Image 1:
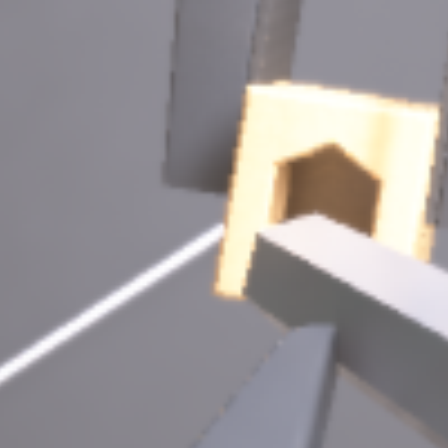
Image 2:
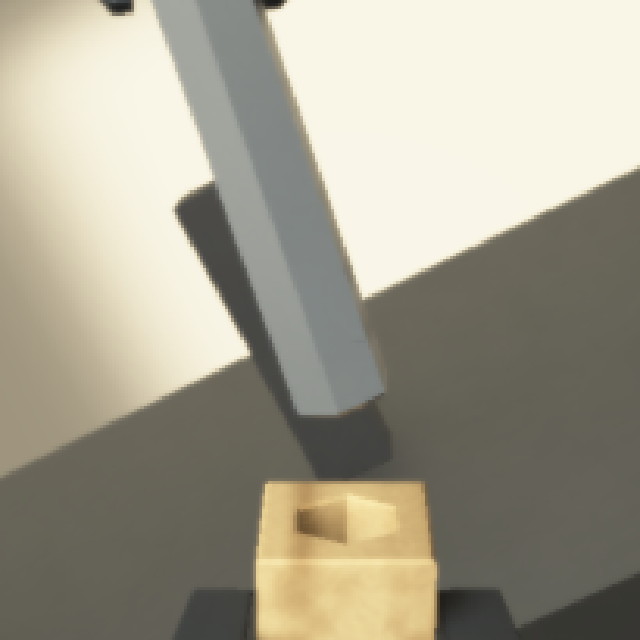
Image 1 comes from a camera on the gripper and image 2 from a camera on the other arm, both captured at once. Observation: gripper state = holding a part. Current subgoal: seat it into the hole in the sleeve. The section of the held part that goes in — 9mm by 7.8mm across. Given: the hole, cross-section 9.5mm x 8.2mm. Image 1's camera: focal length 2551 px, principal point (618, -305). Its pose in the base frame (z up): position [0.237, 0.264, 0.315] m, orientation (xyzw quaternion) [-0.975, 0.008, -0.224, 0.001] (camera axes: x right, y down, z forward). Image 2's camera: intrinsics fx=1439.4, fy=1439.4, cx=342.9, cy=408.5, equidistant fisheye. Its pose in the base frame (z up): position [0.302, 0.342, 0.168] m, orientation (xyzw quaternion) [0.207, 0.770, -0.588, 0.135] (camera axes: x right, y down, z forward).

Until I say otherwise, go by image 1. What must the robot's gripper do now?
Tilt the part's rear end 18° left, pivoting on its tip. Twist it 5° counterclockwise, as seen from its rear end. Move the part 0.6 mm right and 4.4 mm up in the image. Then slide it straight in.
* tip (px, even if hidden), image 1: (298, 273)
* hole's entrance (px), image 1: (322, 204)
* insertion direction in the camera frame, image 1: [0.00, 0.14, 0.99]
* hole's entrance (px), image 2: (346, 518)
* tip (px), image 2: (345, 398)
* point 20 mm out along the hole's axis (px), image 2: (346, 297)
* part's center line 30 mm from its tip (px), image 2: (232, 73)
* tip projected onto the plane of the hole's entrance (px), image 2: (345, 496)
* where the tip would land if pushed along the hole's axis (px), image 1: (314, 262)
